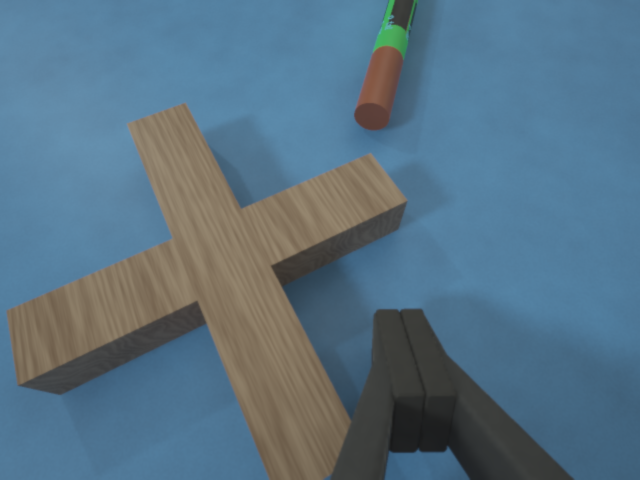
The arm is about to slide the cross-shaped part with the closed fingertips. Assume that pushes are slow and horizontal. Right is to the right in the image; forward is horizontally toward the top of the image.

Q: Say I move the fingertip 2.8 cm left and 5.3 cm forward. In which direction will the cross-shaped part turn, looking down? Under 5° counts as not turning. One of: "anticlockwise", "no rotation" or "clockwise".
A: anticlockwise

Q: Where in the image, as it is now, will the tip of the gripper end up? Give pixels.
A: (311, 198)
